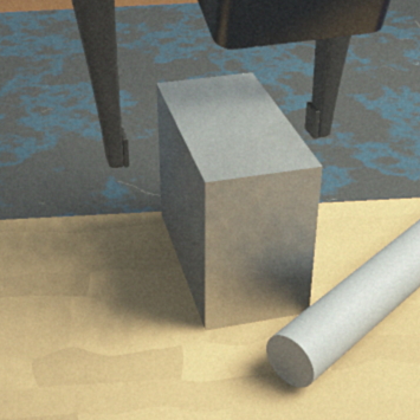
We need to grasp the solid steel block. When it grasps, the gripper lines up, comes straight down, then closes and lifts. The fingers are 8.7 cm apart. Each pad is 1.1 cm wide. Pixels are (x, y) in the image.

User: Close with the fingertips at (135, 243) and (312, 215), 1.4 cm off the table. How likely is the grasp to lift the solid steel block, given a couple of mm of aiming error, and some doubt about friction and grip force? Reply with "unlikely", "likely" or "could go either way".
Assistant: could go either way
